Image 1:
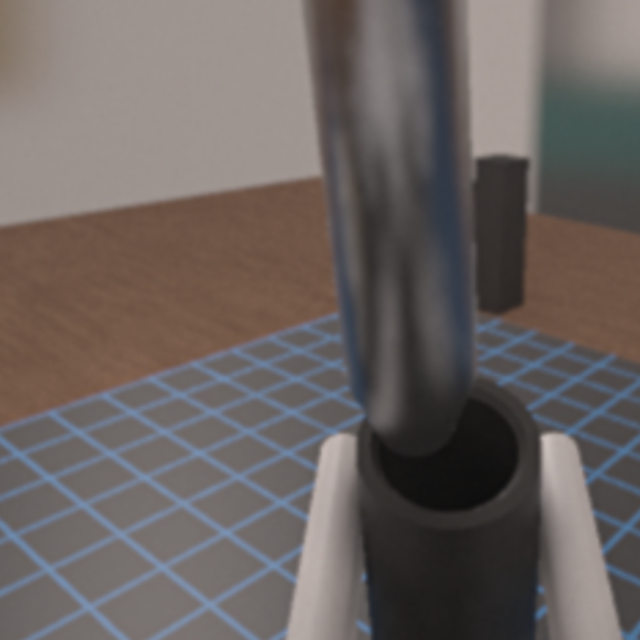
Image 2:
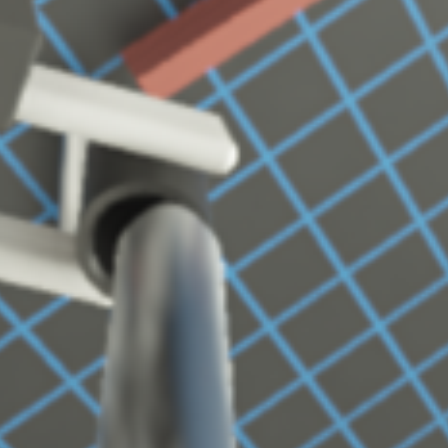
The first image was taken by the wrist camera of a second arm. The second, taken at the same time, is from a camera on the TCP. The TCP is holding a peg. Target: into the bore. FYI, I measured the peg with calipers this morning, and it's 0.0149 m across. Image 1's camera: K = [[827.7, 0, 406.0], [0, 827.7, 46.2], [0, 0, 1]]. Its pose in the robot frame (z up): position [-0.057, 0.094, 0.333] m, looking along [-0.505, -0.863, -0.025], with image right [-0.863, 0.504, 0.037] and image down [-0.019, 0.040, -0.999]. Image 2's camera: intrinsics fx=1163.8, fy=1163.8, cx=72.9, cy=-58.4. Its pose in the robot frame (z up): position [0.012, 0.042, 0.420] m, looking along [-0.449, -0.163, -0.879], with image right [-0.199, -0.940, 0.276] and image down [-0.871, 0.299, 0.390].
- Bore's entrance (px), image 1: [448, 442]
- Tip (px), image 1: [415, 422]
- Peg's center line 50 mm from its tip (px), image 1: [387, 32]
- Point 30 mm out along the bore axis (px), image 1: [443, 221]
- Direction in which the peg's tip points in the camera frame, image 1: [0.06, 0.90, 0.42]
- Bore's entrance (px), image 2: [144, 246]
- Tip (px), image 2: [169, 231]
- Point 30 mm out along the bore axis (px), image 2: [145, 361]
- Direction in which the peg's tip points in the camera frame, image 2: [0.09, -0.20, 0.98]
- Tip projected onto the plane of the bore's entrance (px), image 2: [168, 230]
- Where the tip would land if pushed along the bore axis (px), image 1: [415, 424]
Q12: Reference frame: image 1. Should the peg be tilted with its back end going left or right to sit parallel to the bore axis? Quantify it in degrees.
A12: Right, 1°
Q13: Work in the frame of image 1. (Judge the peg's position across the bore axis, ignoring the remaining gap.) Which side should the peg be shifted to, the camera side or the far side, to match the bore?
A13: The camera side, 2.6 mm.
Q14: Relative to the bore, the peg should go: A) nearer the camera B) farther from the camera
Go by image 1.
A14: A
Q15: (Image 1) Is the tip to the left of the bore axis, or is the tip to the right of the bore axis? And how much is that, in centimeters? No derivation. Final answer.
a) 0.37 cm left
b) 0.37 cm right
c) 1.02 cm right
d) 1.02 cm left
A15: a
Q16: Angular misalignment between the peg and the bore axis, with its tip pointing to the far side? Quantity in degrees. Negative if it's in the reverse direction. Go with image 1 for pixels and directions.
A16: 2
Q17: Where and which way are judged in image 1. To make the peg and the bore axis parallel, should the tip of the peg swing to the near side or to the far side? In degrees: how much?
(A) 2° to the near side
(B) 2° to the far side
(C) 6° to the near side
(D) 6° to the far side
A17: A
